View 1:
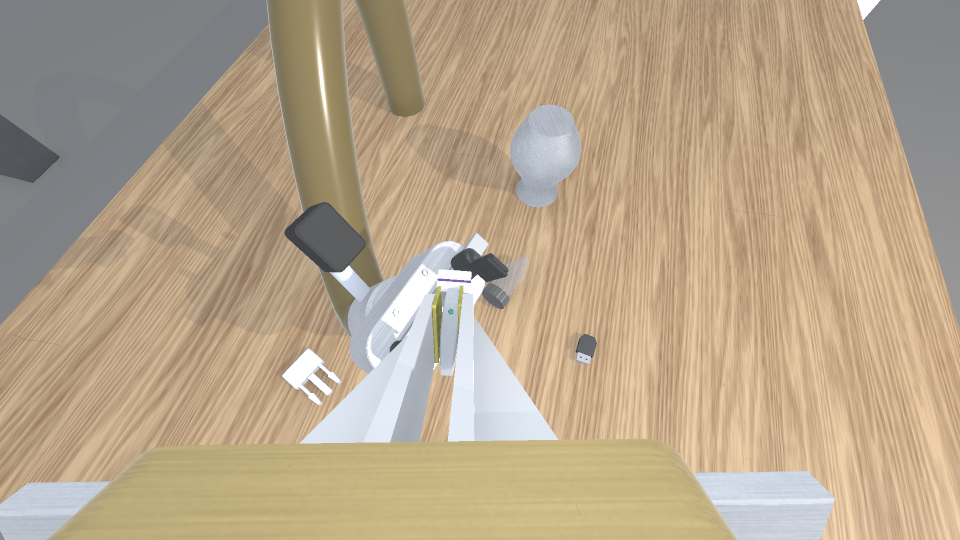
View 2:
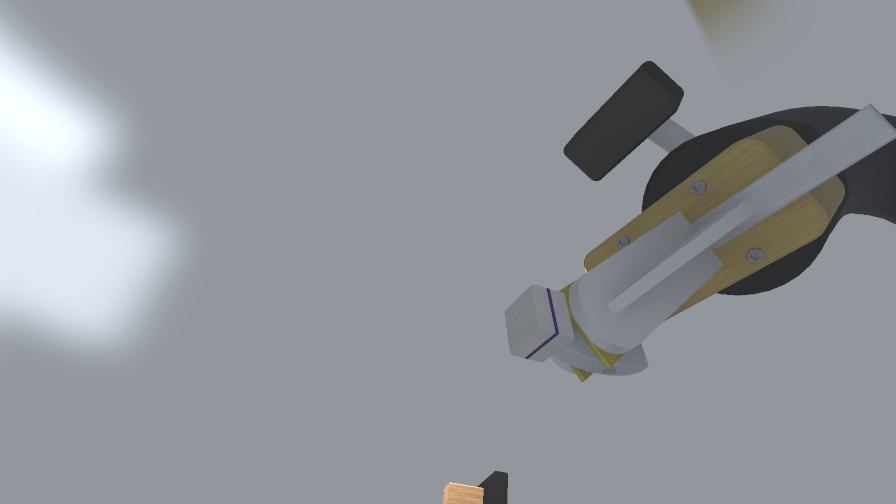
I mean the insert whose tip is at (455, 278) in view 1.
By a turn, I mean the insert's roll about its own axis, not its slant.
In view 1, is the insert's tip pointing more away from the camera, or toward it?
away

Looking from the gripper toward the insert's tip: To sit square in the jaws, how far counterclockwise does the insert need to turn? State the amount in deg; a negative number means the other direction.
+4

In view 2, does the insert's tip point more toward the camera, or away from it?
toward
